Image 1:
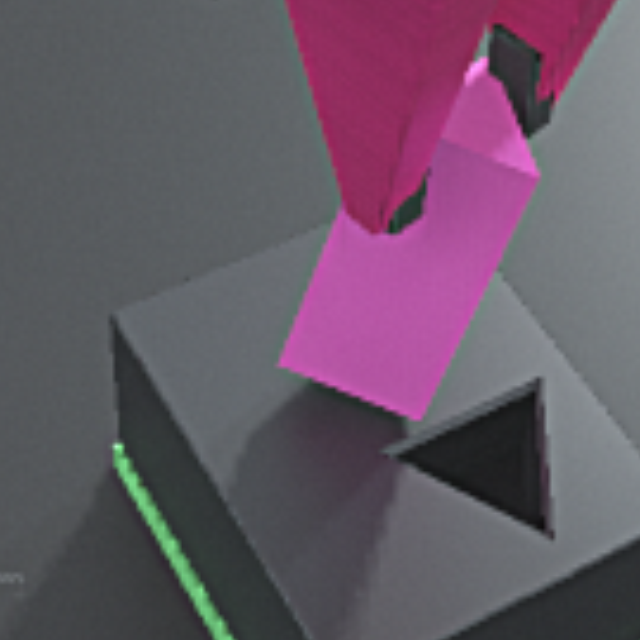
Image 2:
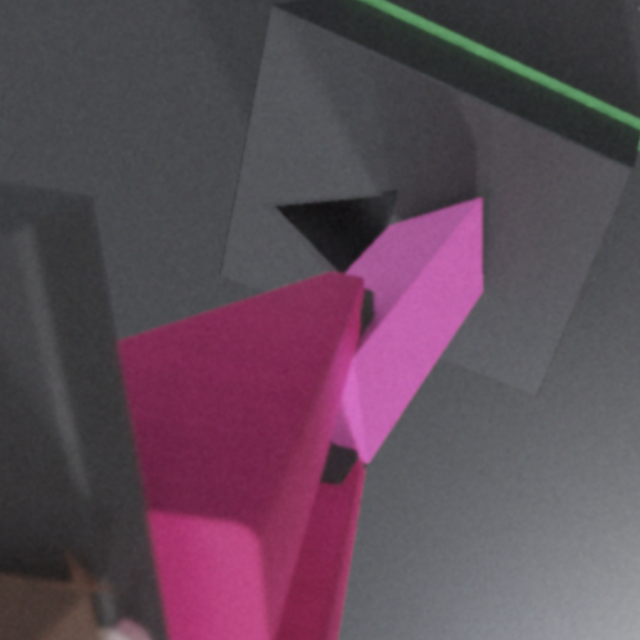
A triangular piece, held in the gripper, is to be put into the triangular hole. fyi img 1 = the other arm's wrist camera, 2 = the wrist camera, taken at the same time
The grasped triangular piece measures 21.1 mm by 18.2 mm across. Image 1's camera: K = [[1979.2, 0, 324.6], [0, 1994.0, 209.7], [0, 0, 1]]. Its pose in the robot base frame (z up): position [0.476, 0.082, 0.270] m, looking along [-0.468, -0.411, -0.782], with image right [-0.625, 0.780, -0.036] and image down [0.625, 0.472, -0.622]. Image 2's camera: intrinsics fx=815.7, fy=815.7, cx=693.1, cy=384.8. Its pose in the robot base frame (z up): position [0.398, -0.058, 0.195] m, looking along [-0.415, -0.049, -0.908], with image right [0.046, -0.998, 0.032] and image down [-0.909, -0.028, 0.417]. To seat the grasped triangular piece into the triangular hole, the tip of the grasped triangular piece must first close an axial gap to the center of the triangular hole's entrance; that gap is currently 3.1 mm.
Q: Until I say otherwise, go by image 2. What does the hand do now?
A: Tilt the triangular piece's back end 9.0° right and 10.2° toward the top of the picture, pivoting on its tip. Twist it 14.3° clockwise, as seen from its back end. Shift the triangular piece 22 mm left. Then push it straight in.
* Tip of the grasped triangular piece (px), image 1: (359, 362)
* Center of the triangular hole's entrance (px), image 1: (491, 454)
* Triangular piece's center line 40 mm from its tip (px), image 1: (446, 166)
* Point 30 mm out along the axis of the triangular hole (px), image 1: (514, 320)
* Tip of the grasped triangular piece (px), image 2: (451, 239)
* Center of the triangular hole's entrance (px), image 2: (341, 235)
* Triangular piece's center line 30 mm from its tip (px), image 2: (380, 328)
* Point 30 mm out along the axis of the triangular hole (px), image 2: (272, 294)
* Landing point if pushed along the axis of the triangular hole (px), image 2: (455, 234)
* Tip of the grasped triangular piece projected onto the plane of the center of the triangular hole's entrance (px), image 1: (358, 375)
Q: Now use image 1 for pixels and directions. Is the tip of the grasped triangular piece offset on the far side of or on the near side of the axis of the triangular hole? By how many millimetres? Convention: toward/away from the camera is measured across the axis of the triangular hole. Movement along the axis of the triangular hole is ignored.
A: Far side, 10 mm
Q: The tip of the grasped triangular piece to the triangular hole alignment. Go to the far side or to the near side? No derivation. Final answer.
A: Near side
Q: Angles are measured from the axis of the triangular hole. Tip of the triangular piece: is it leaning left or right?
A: Left.
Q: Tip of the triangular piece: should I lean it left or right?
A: Right.
